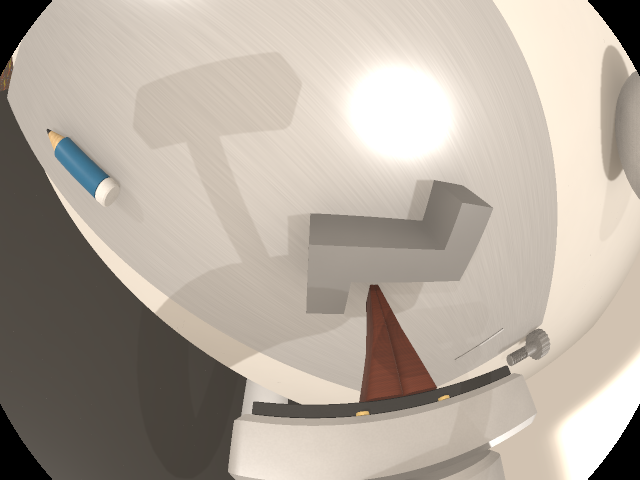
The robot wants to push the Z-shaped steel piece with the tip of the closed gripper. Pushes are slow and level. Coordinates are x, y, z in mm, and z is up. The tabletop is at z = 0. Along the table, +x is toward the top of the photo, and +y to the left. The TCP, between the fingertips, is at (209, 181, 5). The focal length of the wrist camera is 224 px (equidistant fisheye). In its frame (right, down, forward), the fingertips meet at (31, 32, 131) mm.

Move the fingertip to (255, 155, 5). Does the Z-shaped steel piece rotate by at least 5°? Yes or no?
Yes
